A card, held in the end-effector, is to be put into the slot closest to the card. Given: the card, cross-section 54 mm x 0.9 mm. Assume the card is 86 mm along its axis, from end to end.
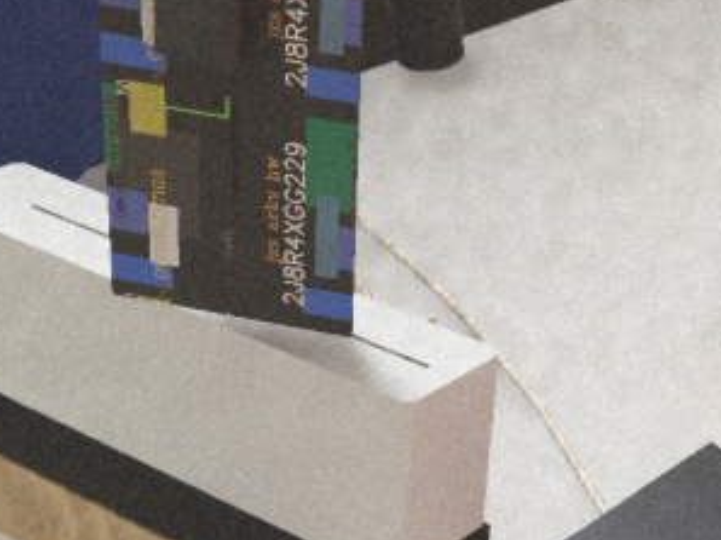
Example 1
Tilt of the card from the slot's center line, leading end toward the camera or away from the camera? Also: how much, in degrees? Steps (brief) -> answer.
Leading end at (231, 315)
50 mm back along its center line: (229, 109)
If it were straight, that would be at (238, 96)
The difference has a component of 11.7 px toward the camera
At about 1.64 px/mm, that's 11.7 / 1.64 = 7.1 mm
Its rear end leans asin(7.1 / 50) = 8° that way, so its leading end points away from the camera
Answer: away, 8°
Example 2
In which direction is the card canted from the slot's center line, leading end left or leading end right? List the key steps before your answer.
Leading end at (231, 315)
50 mm back along its center line: (229, 109)
If it were straight, that would be at (238, 96)
The difference has a component of 7.4 px left
At about 4.97 px/mm, that's 7.4 / 4.97 = 1.5 mm
Its rear end leans asin(1.5 / 50) = 2° that way, so its leading end points right
Answer: right
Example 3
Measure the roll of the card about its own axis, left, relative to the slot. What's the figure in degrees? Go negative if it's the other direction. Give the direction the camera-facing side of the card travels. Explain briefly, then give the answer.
Across its leading end, its midline runs from (119, 294) to (345, 336)
Matched to the slot, that would run from (145, 272) to (322, 360)
So it's rolled about 23° right
Answer: -23
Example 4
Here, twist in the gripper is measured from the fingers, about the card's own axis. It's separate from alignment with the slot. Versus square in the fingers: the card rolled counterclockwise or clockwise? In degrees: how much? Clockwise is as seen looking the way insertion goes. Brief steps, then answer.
Across its leading end, its midline runs from (119, 294) to (345, 336)
Square in the fingers, that would run from (144, 273) to (323, 359)
So it's rolled about 22° counterclockwise
Answer: counterclockwise, 22°
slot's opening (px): (329, 326)
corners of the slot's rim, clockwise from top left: (234, 290), (239, 287), (429, 364), (424, 367)
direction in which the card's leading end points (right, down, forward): [-0.08, 0.85, 0.52]
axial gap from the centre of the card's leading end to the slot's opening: 1.1 mm
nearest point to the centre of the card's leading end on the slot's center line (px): (329, 321)
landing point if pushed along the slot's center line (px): (231, 319)
